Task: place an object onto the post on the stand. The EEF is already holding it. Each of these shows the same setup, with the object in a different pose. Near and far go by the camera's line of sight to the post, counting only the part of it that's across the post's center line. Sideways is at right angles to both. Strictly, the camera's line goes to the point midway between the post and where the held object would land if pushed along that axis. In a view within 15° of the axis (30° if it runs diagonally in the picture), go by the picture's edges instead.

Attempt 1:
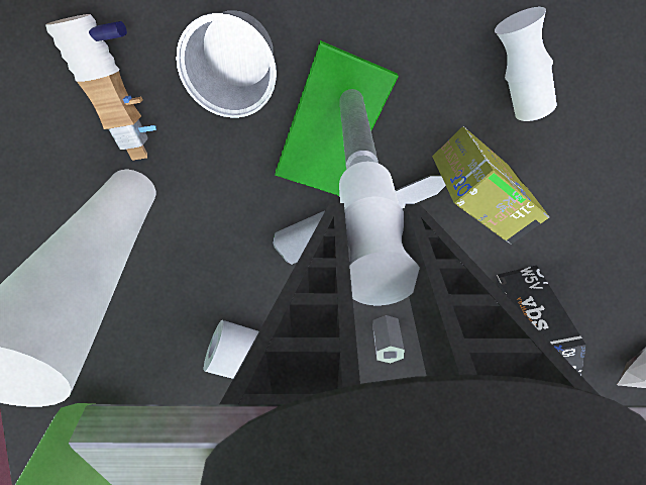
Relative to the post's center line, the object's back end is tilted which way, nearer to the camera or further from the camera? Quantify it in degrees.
0 degrees
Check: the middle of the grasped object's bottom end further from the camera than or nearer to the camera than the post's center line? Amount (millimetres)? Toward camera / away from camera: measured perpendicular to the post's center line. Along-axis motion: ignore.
0.0 mm
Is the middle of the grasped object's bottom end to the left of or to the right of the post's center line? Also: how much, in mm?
0.0 mm
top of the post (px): (362, 166)
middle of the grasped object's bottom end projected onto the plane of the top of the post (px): (362, 166)

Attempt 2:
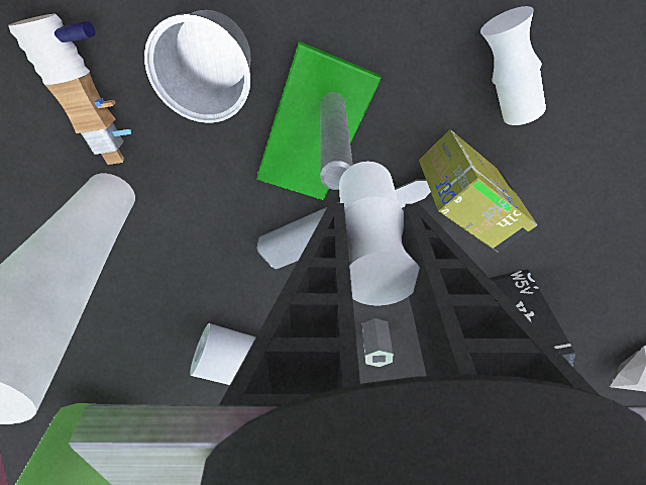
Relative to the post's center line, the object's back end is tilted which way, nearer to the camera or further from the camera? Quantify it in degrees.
nearer, 1 degree
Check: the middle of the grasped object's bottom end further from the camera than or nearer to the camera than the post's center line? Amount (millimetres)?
further, 1.5 mm
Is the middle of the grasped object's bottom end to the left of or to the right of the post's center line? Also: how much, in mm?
right, 9.0 mm
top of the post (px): (337, 177)
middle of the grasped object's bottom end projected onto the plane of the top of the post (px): (364, 178)

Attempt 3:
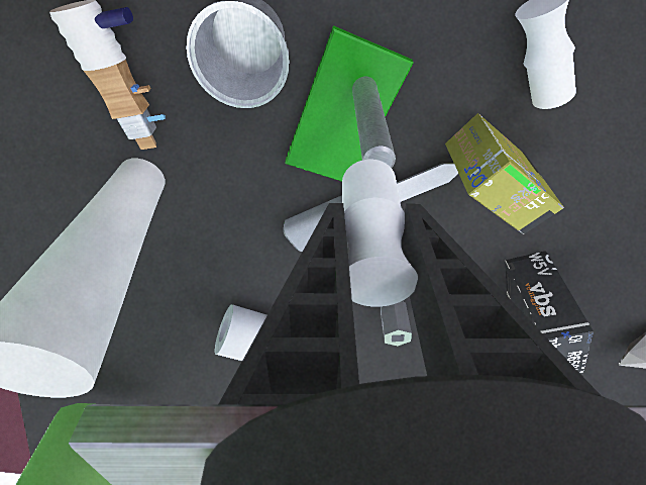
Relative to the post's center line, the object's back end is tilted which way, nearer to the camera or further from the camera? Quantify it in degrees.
nearer, 1 degree
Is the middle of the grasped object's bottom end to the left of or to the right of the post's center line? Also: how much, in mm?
left, 4.6 mm
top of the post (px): (379, 162)
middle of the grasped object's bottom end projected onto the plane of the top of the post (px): (365, 163)

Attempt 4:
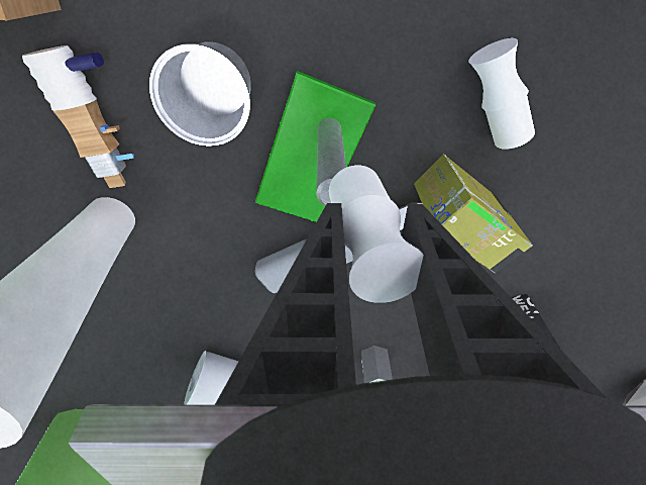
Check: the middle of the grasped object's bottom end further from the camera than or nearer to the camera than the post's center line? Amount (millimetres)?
nearer, 3.0 mm
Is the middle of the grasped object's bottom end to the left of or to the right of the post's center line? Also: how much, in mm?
right, 7.3 mm
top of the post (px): (333, 195)
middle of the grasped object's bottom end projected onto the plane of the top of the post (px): (353, 185)

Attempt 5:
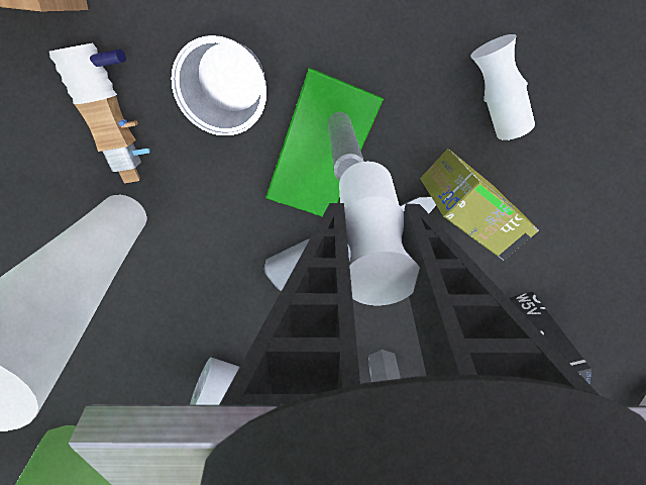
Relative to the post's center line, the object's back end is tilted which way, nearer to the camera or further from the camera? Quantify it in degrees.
further, 8 degrees
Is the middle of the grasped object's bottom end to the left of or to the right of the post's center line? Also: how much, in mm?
right, 3.8 mm
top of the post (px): (350, 170)
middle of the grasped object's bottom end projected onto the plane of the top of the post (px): (361, 170)

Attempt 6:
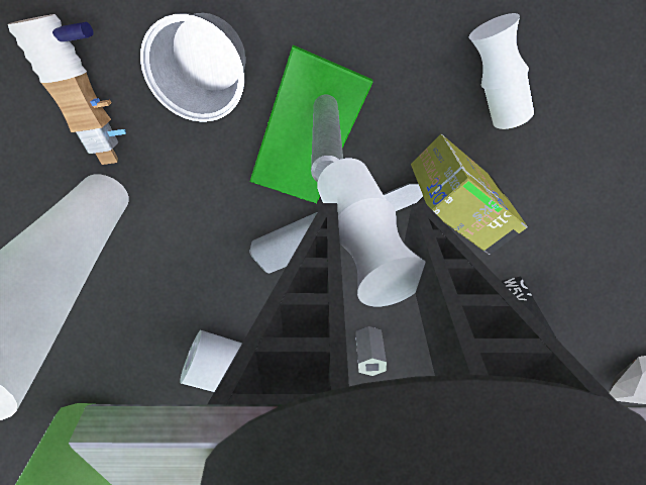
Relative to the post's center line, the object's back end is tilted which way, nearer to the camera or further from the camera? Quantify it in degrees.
further, 8 degrees
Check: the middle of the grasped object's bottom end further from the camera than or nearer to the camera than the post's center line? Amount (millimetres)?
nearer, 0.5 mm
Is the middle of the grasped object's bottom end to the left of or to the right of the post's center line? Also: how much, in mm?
right, 4.8 mm
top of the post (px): (327, 172)
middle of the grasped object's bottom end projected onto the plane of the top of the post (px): (341, 170)

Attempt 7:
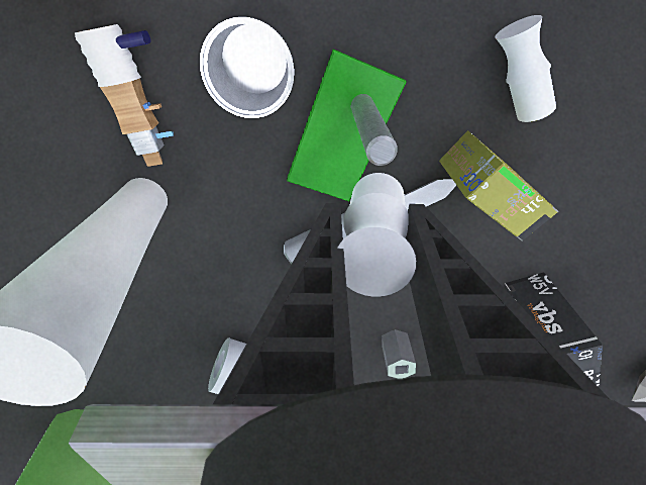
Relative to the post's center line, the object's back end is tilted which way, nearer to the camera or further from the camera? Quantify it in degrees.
nearer, 10 degrees
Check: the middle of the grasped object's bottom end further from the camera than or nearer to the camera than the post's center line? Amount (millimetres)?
further, 6.2 mm
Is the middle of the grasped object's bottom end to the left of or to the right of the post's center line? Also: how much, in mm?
left, 6.8 mm
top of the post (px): (382, 152)
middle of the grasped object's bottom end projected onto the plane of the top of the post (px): (370, 173)

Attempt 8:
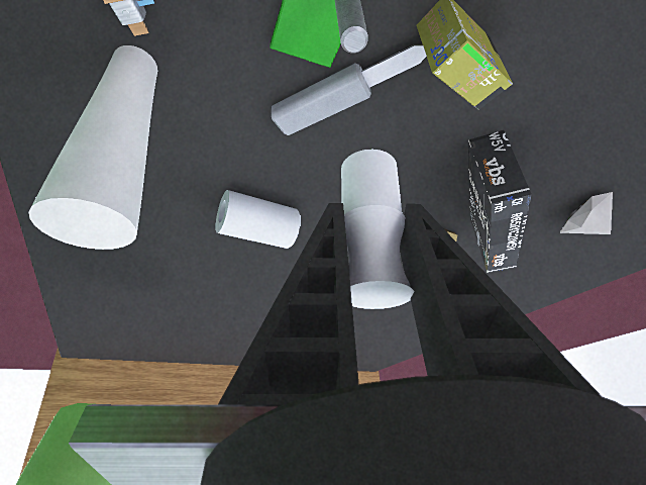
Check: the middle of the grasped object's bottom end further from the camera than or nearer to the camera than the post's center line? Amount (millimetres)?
nearer, 2.4 mm
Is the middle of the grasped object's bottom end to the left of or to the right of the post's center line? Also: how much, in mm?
left, 2.6 mm
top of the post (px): (354, 41)
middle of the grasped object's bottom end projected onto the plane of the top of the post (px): (347, 38)
